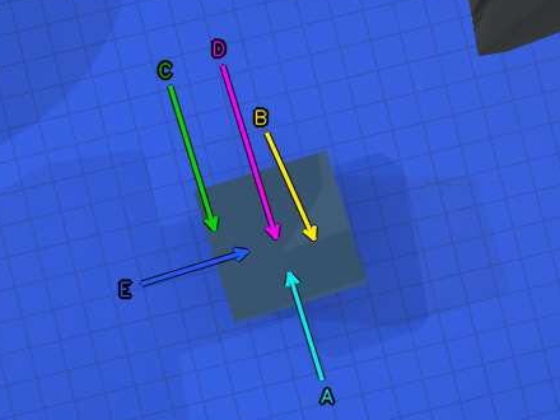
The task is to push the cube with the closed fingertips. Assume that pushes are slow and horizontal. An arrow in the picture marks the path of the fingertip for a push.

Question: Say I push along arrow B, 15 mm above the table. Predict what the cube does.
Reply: It slides, and turns clockwise by about 30° (seen from above).
